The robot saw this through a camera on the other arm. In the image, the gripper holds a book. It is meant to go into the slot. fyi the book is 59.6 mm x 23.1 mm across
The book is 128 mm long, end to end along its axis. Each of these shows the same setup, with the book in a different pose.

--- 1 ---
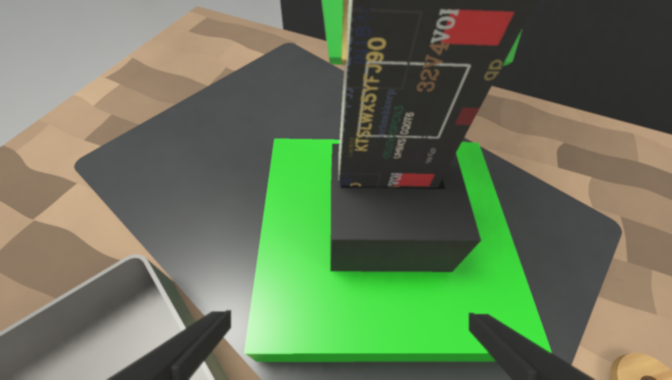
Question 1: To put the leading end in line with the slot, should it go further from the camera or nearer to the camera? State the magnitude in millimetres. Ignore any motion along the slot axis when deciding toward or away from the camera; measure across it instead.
3.3 mm further
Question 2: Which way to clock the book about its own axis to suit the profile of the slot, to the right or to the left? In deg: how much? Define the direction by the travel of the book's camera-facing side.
0°
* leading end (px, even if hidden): x=386, y=172
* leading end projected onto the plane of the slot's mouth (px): x=386, y=173

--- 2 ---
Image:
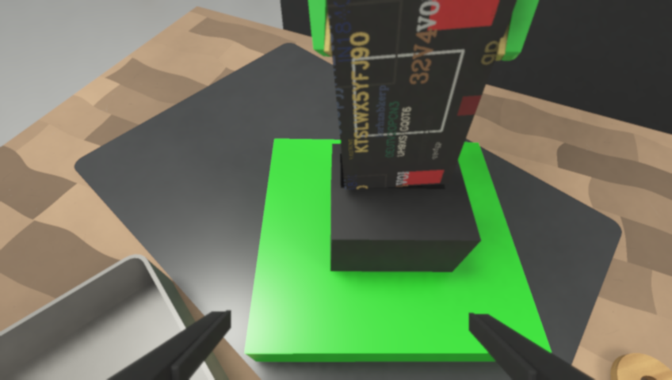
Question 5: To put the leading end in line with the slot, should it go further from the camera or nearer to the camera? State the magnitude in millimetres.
6.7 mm further
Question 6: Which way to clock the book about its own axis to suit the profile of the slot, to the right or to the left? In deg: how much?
0°
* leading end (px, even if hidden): x=394, y=171
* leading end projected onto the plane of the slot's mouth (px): x=391, y=179

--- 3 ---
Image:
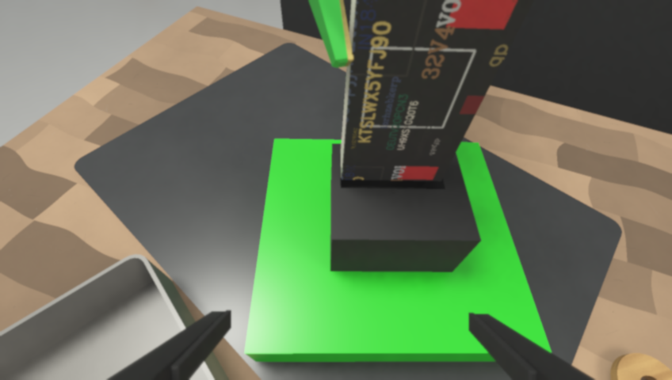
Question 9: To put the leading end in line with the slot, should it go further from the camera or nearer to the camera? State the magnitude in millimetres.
1.2 mm further
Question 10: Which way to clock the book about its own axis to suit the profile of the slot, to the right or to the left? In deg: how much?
0°
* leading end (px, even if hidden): x=389, y=166
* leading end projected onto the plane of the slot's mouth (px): x=387, y=171

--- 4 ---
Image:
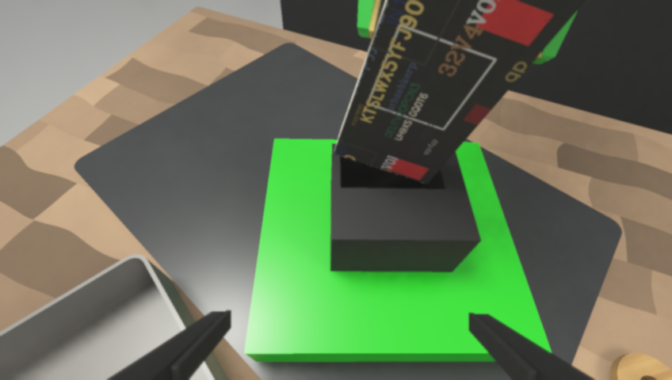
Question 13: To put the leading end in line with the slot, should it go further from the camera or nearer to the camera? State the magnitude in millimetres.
3.9 mm nearer
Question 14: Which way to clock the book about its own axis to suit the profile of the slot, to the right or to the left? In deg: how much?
13° right
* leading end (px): x=382, y=155
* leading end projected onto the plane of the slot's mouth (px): x=381, y=163

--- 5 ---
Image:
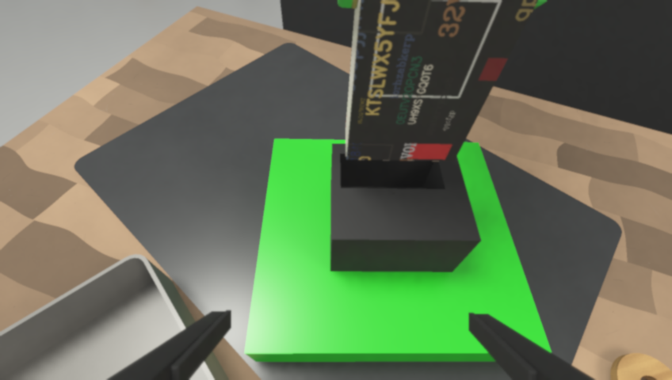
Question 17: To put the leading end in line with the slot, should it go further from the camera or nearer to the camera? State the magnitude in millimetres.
0.0 mm
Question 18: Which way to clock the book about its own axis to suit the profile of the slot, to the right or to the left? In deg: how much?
0°
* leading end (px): x=397, y=146
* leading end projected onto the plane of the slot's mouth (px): x=390, y=170

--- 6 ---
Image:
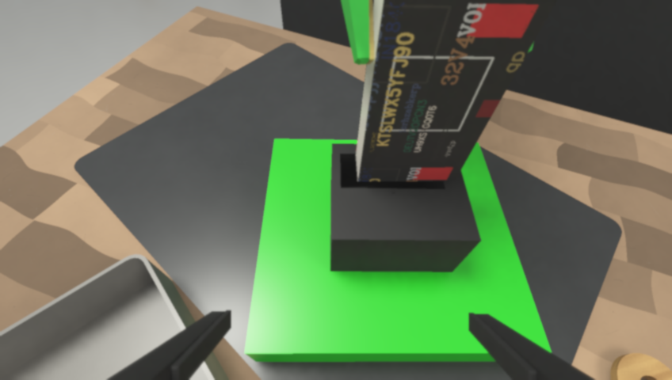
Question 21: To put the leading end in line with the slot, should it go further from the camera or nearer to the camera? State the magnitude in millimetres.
5.0 mm nearer
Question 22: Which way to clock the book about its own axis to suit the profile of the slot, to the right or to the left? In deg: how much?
1° left
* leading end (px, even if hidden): x=403, y=167
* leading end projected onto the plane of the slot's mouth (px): x=403, y=168

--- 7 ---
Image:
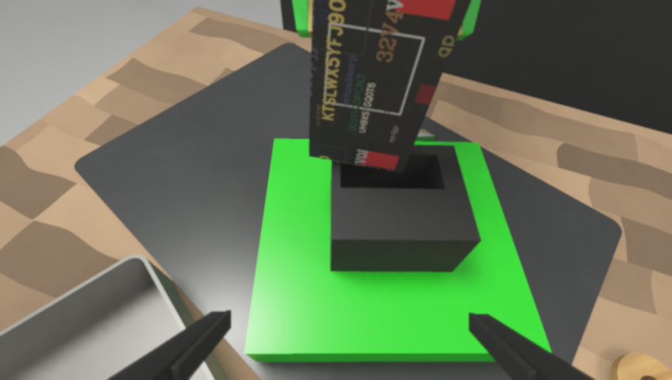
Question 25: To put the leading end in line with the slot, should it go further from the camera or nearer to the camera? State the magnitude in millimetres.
8.0 mm nearer
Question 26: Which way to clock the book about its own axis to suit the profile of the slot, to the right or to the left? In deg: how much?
9° right
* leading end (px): x=357, y=152
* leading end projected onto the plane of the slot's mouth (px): x=357, y=154

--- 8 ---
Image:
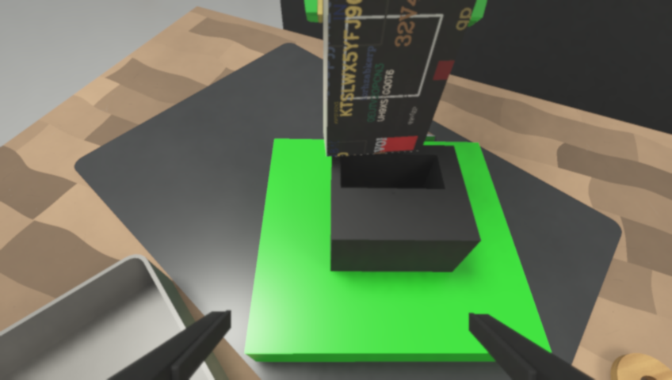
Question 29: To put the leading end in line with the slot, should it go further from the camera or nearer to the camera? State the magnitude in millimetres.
14.2 mm nearer
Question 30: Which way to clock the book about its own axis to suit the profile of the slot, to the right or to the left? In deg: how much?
6° left
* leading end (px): x=371, y=141
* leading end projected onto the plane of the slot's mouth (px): x=369, y=149
